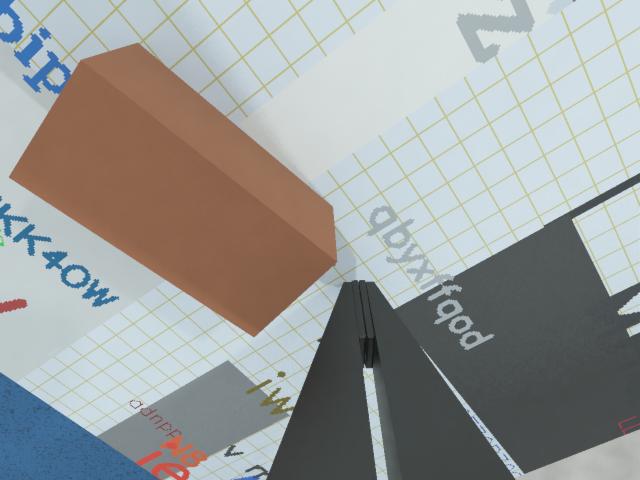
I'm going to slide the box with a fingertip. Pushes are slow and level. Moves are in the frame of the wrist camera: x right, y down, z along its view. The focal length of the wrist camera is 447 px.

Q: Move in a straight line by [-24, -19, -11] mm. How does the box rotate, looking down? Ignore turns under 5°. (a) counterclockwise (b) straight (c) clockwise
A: b

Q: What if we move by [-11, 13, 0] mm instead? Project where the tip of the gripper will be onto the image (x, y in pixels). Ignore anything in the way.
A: [322, 334]
